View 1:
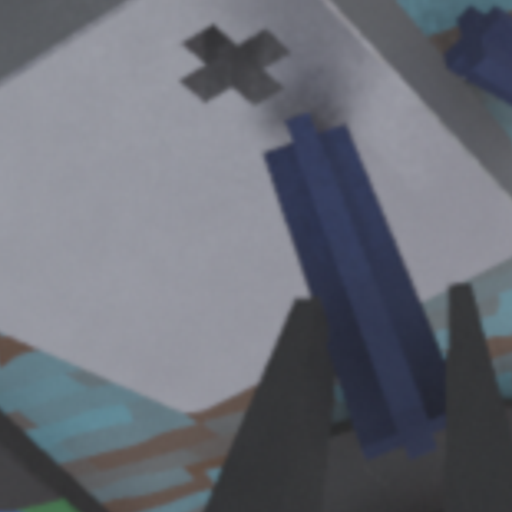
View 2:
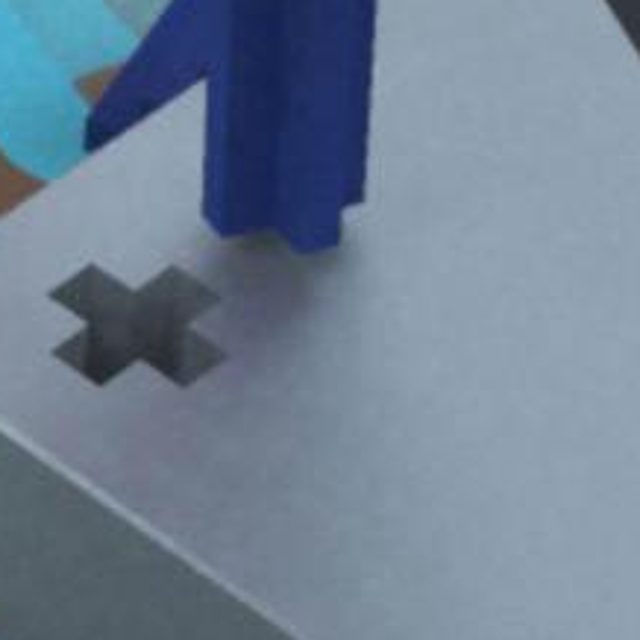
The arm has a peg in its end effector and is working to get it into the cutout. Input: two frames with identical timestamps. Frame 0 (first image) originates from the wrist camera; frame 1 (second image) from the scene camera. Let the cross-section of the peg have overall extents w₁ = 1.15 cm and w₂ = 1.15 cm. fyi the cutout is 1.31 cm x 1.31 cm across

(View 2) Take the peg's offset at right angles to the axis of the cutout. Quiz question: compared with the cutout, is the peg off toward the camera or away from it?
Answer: Away from it
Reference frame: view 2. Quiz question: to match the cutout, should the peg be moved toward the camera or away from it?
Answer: Toward it
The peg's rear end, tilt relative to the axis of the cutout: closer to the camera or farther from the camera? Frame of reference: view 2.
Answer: farther
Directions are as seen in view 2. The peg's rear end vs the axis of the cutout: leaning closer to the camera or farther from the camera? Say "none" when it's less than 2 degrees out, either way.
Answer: farther
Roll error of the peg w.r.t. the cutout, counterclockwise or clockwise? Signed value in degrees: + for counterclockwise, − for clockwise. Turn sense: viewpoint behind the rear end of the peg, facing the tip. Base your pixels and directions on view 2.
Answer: -23
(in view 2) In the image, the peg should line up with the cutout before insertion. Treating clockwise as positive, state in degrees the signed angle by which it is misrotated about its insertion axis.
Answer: +23°
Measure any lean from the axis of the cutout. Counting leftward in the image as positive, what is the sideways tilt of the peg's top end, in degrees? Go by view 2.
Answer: 4°
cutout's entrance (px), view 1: (234, 66)
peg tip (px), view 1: (307, 145)
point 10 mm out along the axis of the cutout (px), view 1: (238, 126)
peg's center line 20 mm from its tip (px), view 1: (351, 261)
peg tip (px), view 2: (283, 209)
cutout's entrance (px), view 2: (137, 325)
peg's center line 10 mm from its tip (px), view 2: (289, 90)
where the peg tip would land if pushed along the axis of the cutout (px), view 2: (280, 230)
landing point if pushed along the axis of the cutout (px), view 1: (306, 134)
